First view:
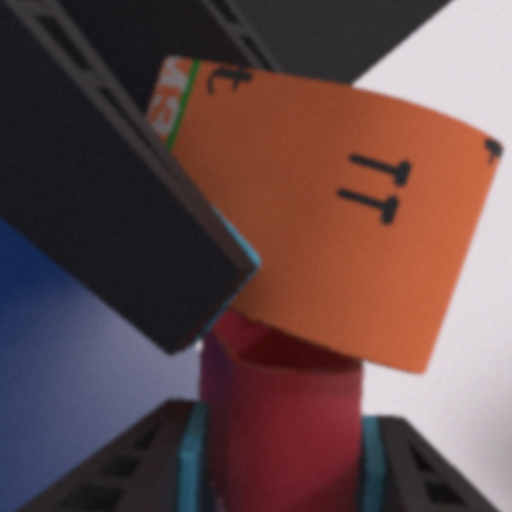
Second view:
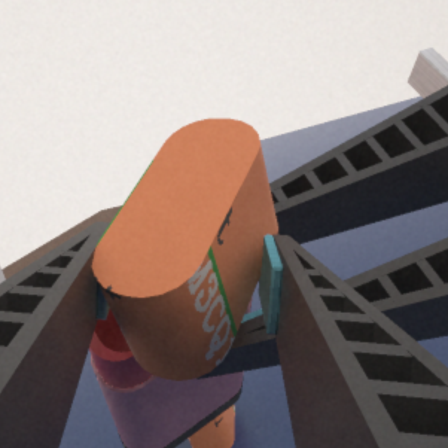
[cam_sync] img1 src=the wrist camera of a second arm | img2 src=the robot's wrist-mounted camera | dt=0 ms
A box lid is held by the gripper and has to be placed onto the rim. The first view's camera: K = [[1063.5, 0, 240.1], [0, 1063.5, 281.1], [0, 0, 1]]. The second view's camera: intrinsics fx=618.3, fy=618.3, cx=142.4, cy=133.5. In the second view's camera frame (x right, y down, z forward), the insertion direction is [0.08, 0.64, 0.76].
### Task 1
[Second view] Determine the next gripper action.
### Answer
Swing the box lid's tail end 11° right and 13° toward the camera, pivoting on its leading end. Turn it 32° clockwise, as seen from its tail end. Move the box lid 9 mm left. Then push it straight on.
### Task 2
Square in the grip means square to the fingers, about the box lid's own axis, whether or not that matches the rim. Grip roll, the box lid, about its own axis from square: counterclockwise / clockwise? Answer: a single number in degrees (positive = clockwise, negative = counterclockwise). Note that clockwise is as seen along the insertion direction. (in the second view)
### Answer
22
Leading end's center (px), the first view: (250,308)
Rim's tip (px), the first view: (274,336)
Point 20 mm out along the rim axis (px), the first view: (283,177)
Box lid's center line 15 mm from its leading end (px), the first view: (291,188)
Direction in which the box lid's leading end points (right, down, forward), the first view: [-0.32, 0.95, 0.05]
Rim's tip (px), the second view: (169,291)
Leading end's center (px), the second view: (208,280)
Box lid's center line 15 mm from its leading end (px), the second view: (193,232)
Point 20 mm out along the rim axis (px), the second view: (164,246)
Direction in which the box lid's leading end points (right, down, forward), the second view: [0.27, 0.77, 0.58]
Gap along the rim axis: 5 mm
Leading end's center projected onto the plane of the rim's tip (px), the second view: (208,290)
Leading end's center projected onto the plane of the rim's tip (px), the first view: (248,347)
